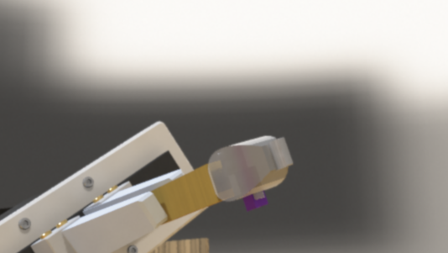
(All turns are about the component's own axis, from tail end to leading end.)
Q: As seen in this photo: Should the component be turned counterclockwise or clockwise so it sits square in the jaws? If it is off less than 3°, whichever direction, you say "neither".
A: Counterclockwise
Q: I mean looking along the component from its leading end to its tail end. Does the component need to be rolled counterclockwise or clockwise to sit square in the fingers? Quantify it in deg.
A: 17° counterclockwise
